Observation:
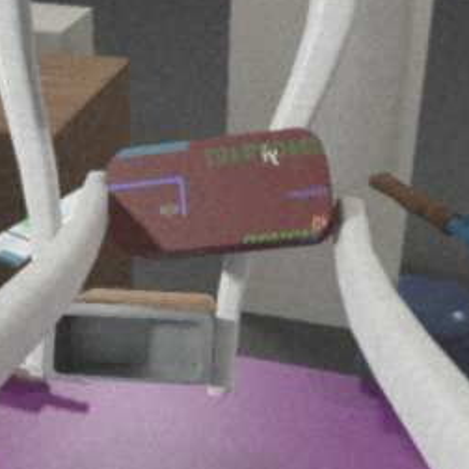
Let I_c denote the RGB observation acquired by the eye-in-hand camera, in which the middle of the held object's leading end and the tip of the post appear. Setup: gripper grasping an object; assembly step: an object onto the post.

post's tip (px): (128, 347)
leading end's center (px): (231, 204)
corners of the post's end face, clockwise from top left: (46, 309), (213, 317), (210, 386), (41, 377)
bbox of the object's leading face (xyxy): [131, 145, 338, 263]
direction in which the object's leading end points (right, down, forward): [0.20, 0.19, 0.96]

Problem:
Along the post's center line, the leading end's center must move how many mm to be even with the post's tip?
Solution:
Can't tell exactly when looking along the axis: roughly 0 to 9 mm. A look from the side would settle it.
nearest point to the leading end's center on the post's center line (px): (125, 350)
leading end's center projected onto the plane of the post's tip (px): (231, 205)

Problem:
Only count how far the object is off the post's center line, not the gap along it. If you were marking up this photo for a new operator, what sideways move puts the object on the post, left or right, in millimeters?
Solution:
Left, 19.0 mm

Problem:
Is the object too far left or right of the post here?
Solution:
right

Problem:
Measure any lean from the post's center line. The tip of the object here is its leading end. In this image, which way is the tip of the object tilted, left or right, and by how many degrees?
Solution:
Right, 10 degrees

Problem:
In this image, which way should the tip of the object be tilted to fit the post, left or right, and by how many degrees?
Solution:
Left, 10 degrees

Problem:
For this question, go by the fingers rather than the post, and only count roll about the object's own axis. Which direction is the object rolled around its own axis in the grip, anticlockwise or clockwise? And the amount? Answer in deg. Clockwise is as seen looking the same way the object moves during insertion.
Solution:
11° anticlockwise

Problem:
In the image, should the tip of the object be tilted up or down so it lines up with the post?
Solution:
up

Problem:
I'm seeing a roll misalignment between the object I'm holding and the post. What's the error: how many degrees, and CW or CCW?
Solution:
8° CCW

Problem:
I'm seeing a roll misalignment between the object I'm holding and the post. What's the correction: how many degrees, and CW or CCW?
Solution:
8° CW

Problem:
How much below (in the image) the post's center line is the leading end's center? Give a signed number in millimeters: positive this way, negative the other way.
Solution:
-26.0

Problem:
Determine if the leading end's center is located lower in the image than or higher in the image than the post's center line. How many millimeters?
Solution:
26.0 mm higher
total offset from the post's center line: 32.2 mm
